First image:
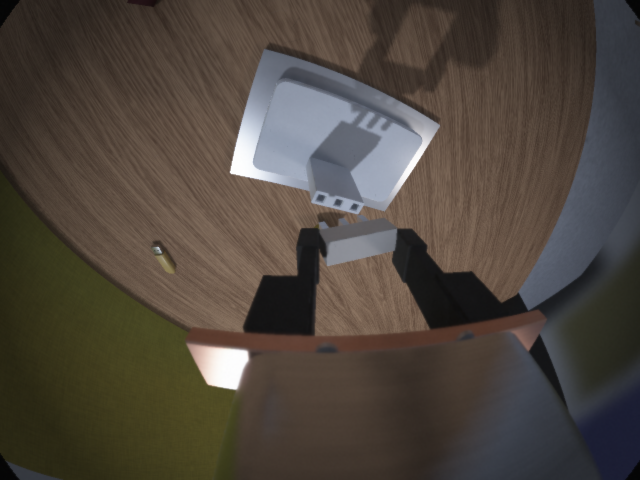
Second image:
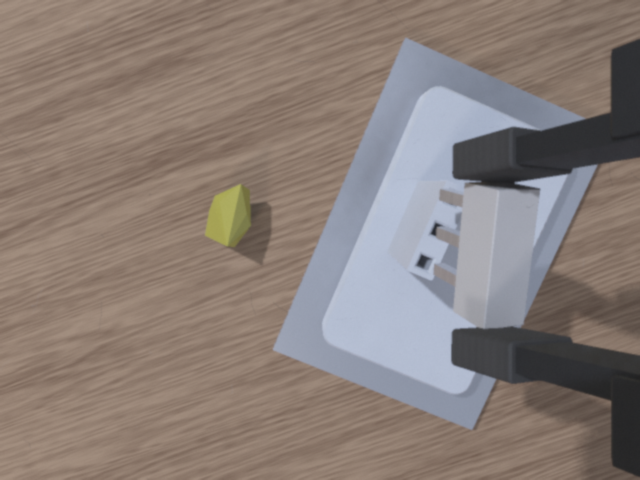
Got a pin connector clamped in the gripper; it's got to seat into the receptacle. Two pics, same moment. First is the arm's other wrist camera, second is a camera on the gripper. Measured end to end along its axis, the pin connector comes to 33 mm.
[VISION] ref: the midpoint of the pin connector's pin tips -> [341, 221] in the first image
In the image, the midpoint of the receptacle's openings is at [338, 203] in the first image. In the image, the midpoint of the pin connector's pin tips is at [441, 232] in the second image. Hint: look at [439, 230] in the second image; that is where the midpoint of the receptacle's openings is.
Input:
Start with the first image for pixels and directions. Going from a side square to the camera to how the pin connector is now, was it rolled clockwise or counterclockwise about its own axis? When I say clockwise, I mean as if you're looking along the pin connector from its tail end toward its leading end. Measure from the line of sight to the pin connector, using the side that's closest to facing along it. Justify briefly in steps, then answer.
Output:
Across its leading end, its midline runs from [318, 225] to [362, 217]
Square to the camera, that would run from [323, 236] to [358, 206]
So it's rolled about 34° clockwise
=> Clockwise
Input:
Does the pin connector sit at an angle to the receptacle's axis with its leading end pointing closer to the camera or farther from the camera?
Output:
Farther
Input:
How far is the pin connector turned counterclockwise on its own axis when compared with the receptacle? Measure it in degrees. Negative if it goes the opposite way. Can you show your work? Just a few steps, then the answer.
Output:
Across its leading end, its midline runs from [318, 225] to [362, 217]
Matched to the receptacle, that would run from [319, 216] to [361, 225]
So it's rolled about 23° counterclockwise
=> +23
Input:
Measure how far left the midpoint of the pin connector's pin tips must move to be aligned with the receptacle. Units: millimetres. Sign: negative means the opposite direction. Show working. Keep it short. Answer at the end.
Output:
Leading end at [341, 221], receptacle at [338, 203]
Gap along the axis ≈ 14.0 mm
Pushed straight in, it lands at [337, 206]
Its miss has a component of 2.5 px left
Scale that way ≈ 1.58 px/mm
Offset = 2.5 / 1.58 = 1.6 mm
=> -1.6
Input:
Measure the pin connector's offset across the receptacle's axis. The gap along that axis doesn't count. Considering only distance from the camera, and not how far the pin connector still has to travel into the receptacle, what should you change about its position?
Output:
Move it closer to the camera
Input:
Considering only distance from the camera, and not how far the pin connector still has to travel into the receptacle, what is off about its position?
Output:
It is too far from the camera
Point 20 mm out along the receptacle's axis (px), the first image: [344, 224]
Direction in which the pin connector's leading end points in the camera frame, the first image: [-0.26, -0.44, 0.86]
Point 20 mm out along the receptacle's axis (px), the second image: [456, 236]
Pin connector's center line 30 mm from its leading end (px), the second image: [504, 258]
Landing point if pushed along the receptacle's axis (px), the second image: [430, 228]
